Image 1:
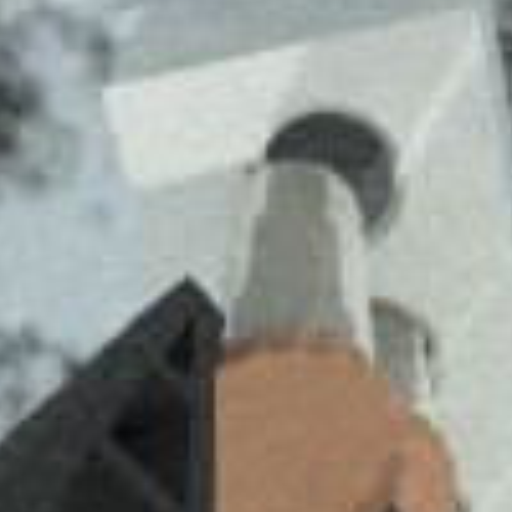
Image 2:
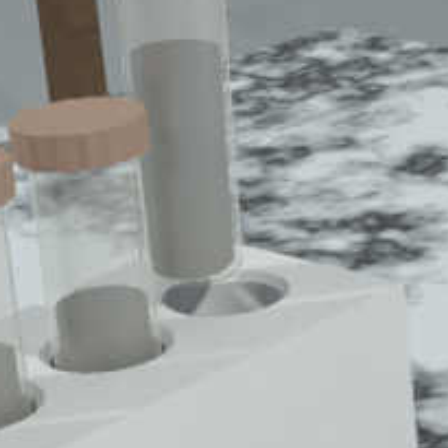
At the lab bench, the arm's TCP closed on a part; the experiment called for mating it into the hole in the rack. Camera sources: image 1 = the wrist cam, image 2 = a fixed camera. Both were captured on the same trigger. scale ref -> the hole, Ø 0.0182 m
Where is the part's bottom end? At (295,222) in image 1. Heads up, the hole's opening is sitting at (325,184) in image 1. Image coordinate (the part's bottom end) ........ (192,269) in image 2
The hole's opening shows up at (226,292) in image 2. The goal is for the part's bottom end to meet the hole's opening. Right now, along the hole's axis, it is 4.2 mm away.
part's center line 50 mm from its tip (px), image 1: (290,378)
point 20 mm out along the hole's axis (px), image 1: (322,235)
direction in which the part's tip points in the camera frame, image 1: [0.00, -0.46, 0.89]
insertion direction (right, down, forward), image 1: [0.03, -0.47, 0.88]
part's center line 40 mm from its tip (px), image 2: (173,34)
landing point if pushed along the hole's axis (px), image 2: (194,293)
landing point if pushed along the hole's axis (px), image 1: (296,211)

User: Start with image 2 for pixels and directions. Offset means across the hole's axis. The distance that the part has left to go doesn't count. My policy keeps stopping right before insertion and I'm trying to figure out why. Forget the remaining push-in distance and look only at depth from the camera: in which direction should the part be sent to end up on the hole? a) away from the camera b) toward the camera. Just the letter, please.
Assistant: b

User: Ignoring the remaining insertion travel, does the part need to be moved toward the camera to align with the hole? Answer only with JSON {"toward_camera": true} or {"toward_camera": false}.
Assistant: {"toward_camera": true}

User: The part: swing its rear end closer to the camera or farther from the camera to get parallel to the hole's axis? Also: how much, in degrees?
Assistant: farther, 1°

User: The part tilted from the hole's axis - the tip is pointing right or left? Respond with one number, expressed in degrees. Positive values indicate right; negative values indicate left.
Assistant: -2

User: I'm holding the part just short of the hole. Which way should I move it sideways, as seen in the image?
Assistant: Right.

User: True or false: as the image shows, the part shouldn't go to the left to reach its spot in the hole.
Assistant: True

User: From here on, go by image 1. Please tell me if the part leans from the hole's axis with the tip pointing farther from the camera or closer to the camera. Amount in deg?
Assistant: farther, 1°

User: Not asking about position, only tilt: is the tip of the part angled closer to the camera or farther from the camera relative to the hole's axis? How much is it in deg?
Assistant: farther, 1°

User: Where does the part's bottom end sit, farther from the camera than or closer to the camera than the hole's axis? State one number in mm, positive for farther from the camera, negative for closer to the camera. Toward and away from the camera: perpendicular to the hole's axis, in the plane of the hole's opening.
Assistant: 4
